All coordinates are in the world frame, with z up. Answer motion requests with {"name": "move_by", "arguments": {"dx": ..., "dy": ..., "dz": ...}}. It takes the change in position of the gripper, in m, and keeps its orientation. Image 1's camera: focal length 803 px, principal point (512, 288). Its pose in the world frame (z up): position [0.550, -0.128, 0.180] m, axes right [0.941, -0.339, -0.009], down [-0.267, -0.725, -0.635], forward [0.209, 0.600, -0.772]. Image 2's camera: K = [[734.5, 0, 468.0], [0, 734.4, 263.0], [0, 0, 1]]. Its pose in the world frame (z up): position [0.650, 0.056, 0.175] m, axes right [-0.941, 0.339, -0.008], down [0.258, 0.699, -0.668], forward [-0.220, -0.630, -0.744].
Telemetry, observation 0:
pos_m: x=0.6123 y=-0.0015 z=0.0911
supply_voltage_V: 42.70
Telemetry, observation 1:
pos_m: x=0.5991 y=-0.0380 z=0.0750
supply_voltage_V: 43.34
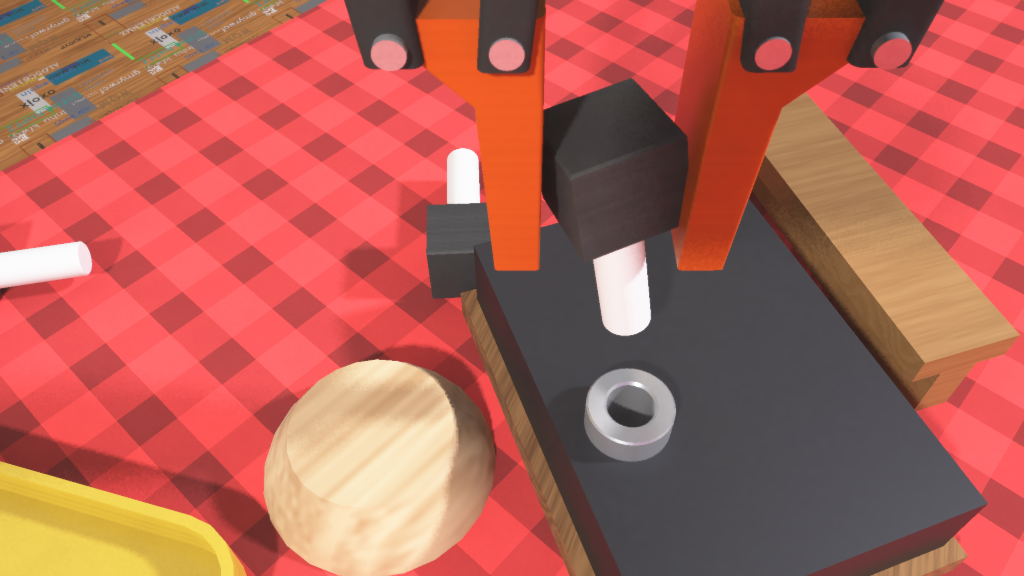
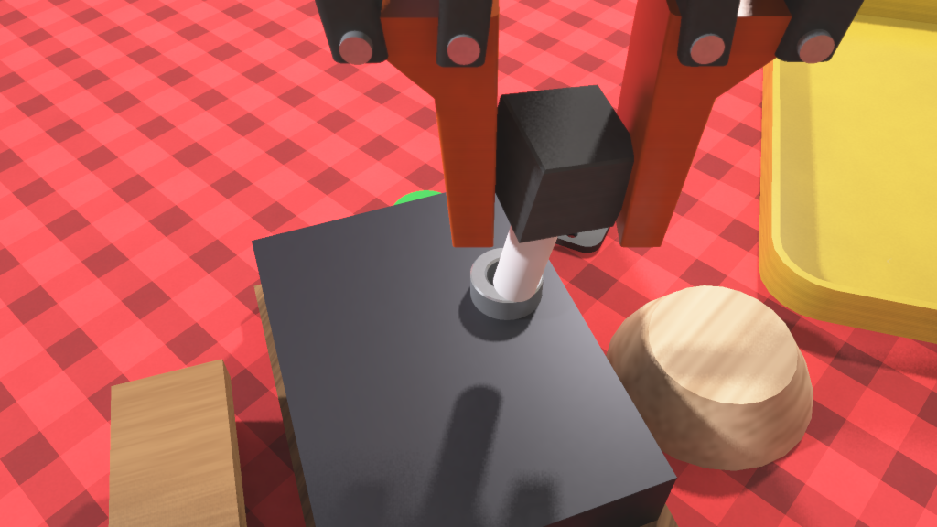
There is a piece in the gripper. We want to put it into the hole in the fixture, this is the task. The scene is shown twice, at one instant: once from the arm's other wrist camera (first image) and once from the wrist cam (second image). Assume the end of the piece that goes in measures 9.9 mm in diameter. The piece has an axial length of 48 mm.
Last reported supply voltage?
43.34 V
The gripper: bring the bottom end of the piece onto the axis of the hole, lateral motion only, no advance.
{"name": "move_by", "arguments": {"dx": -0.0038, "dy": -0.0130, "dz": 0.0000}}
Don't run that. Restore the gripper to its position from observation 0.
{"name": "move_by", "arguments": {"dx": 0.0132, "dy": 0.0365, "dz": 0.0161}}
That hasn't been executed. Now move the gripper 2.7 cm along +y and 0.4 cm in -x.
{"name": "move_by", "arguments": {"dx": -0.0040, "dy": 0.0270, "dz": 0.0000}}
